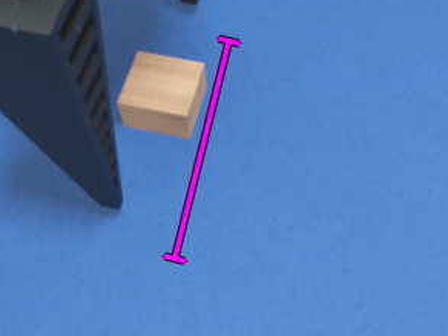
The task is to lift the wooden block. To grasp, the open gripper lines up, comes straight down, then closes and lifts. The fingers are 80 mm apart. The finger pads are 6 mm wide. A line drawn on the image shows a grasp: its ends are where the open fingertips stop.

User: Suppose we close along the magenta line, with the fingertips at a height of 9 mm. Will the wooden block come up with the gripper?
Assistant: No.
